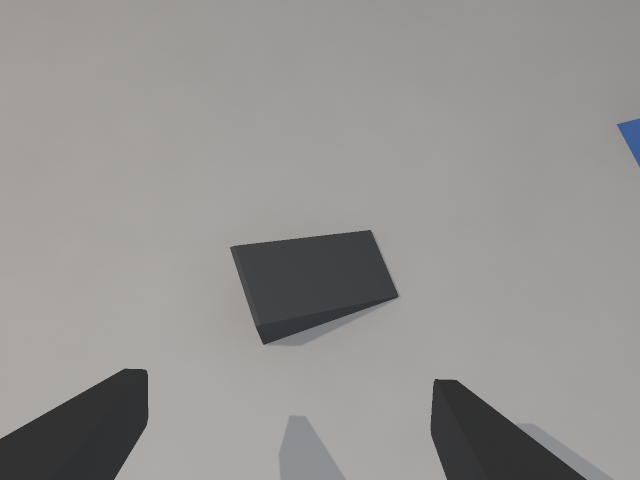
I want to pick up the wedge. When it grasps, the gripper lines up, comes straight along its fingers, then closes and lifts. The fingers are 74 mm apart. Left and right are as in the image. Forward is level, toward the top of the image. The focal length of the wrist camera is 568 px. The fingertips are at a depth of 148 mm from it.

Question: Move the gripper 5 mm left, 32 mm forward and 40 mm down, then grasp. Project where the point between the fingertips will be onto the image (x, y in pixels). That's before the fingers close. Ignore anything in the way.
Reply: (281, 315)

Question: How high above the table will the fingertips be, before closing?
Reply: 50 mm

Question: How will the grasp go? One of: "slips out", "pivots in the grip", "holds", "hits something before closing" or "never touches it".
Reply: never touches it

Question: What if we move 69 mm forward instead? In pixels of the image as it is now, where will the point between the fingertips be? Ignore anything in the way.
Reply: (294, 165)

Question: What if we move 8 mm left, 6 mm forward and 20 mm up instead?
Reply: (251, 363)
